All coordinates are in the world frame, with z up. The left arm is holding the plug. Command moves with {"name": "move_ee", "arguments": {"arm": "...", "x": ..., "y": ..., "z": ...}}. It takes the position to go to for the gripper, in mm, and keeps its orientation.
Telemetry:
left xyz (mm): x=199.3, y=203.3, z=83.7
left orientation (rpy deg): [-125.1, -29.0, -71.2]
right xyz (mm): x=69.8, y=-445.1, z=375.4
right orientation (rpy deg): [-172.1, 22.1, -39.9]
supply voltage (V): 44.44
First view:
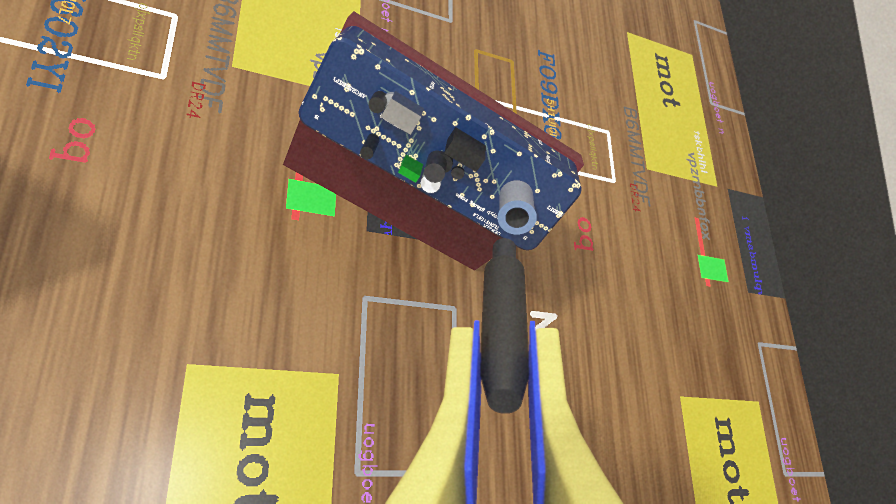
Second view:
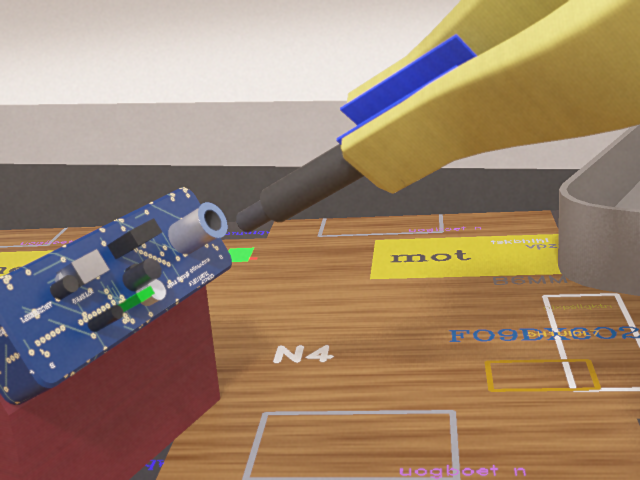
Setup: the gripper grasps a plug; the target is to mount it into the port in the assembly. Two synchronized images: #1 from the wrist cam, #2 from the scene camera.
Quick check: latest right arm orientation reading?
[-172.1, 22.1, -39.9]

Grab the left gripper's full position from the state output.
x=199.3, y=203.3, z=83.7
